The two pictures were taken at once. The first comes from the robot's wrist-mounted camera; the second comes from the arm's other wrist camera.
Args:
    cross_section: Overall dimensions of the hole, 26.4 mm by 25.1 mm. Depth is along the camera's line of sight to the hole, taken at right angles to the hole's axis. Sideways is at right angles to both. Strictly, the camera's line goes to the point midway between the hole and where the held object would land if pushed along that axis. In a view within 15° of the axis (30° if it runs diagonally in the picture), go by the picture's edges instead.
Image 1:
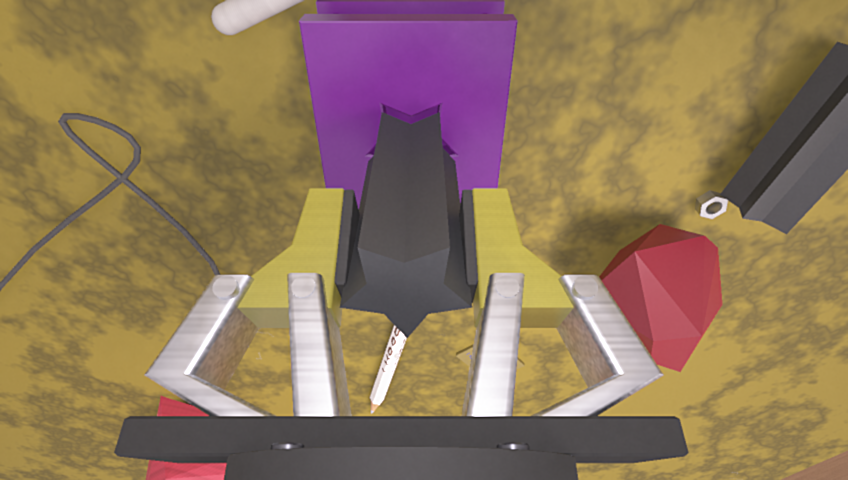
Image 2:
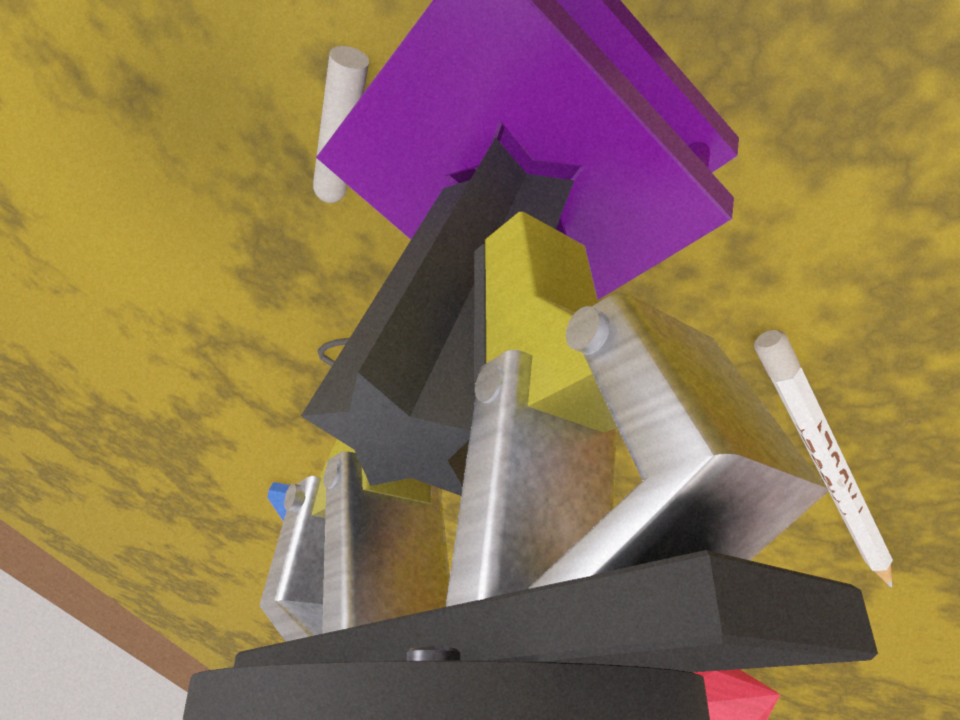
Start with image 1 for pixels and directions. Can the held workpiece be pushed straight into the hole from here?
Yes. It's lined up and straight, so slide it straight in.
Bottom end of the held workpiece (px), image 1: (411, 148)
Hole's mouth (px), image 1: (411, 142)
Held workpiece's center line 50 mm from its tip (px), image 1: (406, 263)
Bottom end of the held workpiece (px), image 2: (510, 203)
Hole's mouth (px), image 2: (516, 192)
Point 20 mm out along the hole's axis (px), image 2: (486, 254)
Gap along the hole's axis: 4 mm
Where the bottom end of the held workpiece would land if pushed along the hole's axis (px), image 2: (516, 192)
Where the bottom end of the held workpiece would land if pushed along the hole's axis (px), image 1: (411, 142)
